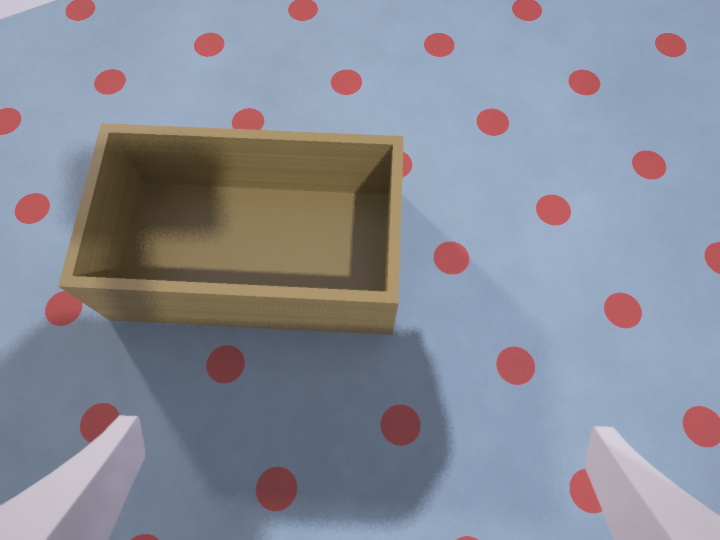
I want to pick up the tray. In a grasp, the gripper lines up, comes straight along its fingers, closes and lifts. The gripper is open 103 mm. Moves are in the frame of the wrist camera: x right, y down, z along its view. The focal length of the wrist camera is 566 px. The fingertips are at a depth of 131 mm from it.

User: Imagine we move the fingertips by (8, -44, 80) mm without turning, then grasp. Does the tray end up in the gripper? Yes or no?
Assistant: No

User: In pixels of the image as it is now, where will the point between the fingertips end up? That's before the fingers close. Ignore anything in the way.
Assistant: (383, 258)

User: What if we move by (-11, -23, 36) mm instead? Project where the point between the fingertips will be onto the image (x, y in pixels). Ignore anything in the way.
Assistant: (326, 325)

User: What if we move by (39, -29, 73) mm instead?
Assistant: (472, 297)

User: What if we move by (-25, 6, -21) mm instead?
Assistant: (235, 506)

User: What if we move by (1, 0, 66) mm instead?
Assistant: (364, 382)

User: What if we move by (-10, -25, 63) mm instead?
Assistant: (335, 312)

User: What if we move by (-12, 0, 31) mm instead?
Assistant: (322, 407)
